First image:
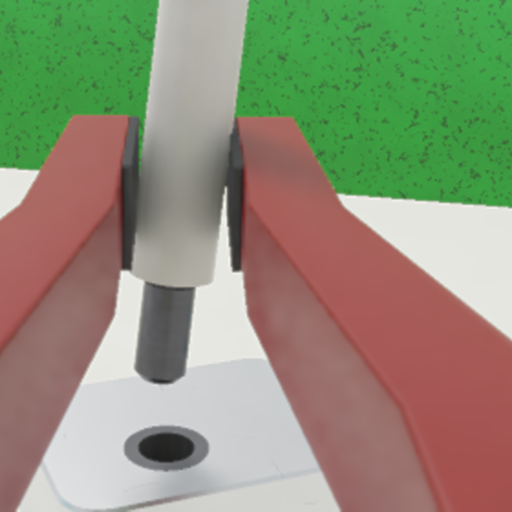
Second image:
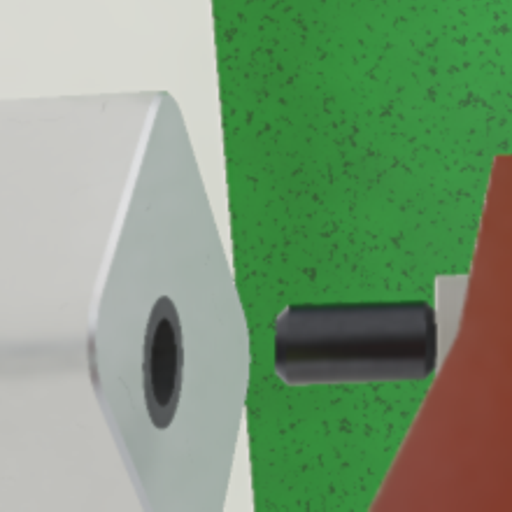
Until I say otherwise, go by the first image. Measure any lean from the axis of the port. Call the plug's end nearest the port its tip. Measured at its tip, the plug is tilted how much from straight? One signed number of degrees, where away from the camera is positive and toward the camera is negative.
-7°
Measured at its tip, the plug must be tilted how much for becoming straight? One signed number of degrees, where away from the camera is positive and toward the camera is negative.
+7°
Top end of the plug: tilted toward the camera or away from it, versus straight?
Away
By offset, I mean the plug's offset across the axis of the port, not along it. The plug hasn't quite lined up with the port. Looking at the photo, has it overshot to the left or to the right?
It has overshot to the left.
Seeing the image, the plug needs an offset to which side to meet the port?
The right
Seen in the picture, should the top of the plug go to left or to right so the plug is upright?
left
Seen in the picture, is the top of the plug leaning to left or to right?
right
